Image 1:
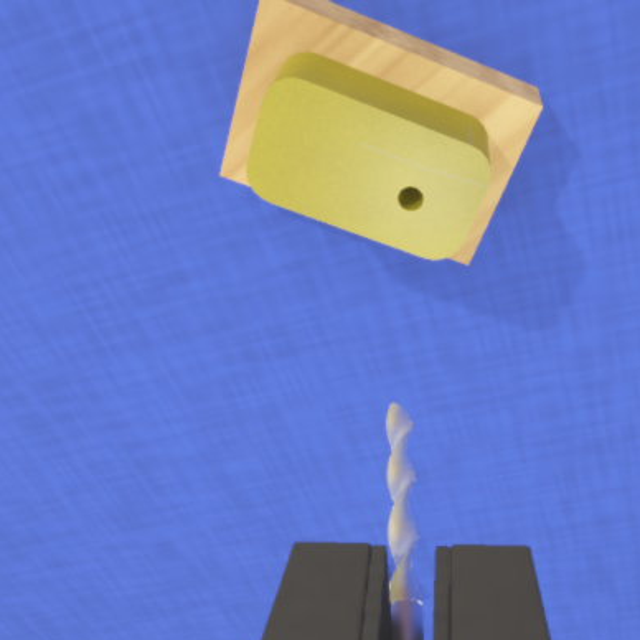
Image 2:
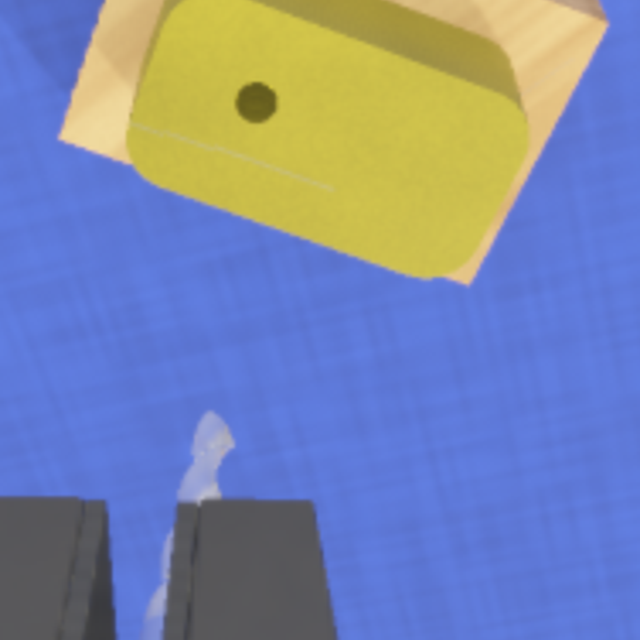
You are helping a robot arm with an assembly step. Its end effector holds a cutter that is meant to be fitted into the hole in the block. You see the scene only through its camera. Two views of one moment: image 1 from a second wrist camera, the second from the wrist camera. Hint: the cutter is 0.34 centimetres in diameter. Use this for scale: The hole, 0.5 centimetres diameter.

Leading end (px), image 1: (398, 411)
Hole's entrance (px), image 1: (410, 199)
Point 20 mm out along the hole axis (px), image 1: (405, 245)
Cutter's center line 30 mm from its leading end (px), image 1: (405, 615)
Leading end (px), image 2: (217, 427)
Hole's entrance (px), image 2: (256, 103)
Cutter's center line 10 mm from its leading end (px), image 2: (202, 489)
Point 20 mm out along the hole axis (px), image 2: (251, 178)
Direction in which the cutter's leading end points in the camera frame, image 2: [0.16, -0.52, 0.84]
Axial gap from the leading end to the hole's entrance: 67.0 mm
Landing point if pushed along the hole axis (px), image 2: (243, 106)
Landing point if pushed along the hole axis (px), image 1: (418, 197)
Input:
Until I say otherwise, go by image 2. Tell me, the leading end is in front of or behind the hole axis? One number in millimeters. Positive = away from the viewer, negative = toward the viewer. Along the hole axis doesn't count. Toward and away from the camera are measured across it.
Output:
0.5
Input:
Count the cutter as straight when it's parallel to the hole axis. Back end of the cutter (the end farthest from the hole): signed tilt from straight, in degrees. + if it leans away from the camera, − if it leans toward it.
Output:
-4.3°
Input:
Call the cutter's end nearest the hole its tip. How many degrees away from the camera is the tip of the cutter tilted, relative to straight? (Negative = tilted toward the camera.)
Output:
4.3°
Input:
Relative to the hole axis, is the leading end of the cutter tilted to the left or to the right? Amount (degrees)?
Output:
Right, 4.8°
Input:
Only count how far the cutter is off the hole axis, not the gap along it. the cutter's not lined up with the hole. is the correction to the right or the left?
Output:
to the right
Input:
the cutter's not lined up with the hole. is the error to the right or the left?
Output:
to the left
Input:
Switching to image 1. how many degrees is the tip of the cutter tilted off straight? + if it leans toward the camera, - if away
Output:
+4.1°
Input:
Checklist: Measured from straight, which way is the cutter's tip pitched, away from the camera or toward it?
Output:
The tip is pitched 4.1° toward the camera.
